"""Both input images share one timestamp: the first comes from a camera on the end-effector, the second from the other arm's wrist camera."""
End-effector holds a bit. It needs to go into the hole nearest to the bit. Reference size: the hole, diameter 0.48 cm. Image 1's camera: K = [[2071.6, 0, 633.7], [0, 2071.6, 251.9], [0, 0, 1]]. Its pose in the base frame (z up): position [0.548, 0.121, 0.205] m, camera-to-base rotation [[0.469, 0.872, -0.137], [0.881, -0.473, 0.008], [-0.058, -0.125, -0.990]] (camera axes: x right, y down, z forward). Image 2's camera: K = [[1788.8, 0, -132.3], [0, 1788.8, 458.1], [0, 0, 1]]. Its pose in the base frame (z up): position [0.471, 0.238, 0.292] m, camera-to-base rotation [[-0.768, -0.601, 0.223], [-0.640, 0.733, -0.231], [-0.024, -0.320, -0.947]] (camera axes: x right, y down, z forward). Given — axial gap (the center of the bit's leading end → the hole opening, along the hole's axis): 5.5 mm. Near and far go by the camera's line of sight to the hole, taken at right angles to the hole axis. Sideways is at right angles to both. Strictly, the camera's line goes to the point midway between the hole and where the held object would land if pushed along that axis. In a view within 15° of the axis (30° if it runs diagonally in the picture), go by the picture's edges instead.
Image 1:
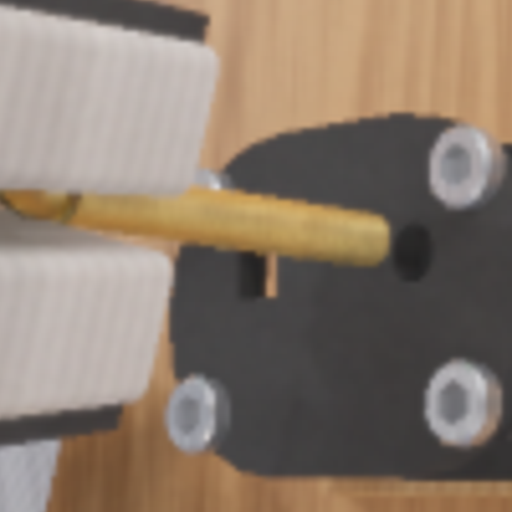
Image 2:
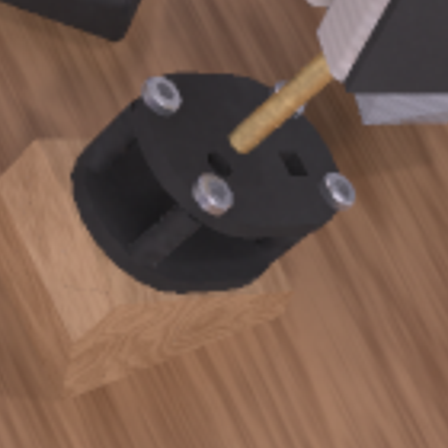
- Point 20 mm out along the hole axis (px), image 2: [310, 83]
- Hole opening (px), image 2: [219, 164]
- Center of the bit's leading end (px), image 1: [374, 241]
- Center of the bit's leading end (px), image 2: [237, 144]
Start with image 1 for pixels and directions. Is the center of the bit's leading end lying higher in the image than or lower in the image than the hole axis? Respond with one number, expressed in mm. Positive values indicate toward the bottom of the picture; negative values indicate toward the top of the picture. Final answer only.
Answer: -1
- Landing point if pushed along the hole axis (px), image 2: [213, 165]
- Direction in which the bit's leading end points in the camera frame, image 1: [0.63, 0.10, 0.77]
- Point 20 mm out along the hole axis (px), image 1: [212, 225]
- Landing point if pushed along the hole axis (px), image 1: [425, 248]
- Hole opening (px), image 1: [411, 252]
